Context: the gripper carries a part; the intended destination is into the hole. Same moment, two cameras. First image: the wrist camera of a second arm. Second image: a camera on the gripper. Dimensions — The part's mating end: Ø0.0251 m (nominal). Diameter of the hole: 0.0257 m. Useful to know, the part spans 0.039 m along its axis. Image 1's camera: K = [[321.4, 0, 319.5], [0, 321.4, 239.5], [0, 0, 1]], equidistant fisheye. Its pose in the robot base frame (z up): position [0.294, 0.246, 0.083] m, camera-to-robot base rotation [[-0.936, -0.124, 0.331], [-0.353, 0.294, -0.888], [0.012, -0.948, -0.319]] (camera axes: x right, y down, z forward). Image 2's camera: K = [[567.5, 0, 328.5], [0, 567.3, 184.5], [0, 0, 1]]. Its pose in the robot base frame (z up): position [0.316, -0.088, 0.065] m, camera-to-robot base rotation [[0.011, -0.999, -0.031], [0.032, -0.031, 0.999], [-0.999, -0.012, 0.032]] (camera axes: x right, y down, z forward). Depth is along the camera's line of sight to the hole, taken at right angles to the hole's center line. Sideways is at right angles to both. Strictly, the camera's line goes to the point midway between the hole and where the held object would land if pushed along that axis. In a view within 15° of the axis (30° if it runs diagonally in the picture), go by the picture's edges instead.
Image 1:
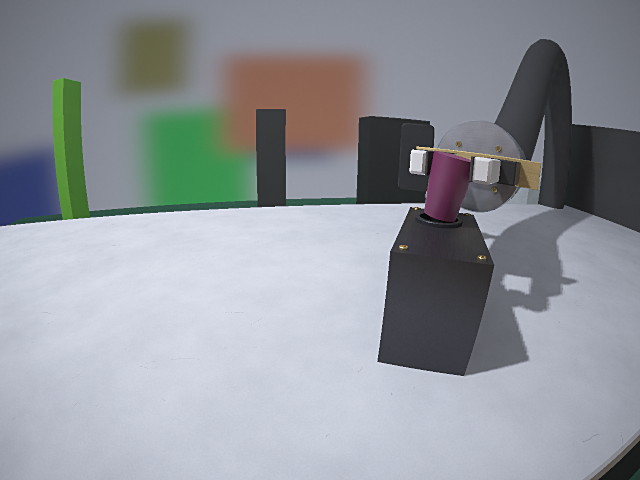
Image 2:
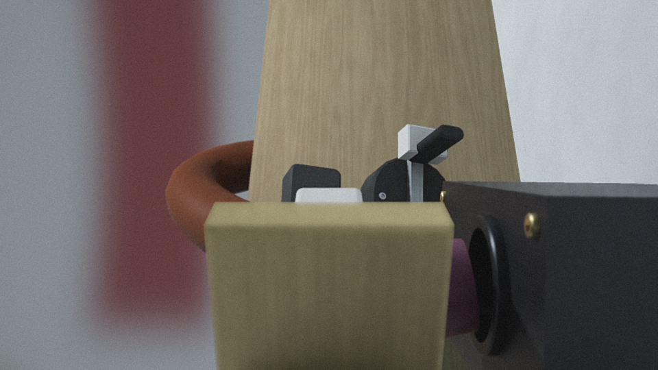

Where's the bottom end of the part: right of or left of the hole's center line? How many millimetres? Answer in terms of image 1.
right, 0.4 mm

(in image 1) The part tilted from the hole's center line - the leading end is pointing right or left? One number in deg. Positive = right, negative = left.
-9.3

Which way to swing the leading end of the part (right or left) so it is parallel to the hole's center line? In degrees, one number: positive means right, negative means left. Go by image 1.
9.3

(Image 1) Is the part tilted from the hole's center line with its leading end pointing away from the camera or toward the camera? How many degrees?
away, 2.3 deg

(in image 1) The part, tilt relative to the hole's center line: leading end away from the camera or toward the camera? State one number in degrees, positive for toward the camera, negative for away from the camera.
-2.3

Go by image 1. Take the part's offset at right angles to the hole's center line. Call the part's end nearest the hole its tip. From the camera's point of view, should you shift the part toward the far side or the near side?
The far side

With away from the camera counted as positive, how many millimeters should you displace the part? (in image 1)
1.7 mm
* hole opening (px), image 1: (439, 217)
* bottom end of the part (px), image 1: (439, 215)
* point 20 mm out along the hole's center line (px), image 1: (442, 186)
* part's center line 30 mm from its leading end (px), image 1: (451, 169)
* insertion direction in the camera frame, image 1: [-0.01, 0.95, 0.32]
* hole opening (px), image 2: (478, 284)
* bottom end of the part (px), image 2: (468, 284)
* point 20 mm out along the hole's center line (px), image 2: (389, 282)
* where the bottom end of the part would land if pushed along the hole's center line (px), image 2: (476, 284)
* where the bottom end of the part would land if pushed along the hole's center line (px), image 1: (439, 218)

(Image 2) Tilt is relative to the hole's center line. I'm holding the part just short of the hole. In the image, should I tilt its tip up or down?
Down

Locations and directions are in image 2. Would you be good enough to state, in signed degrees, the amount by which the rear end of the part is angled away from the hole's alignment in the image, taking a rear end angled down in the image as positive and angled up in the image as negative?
+8.5°
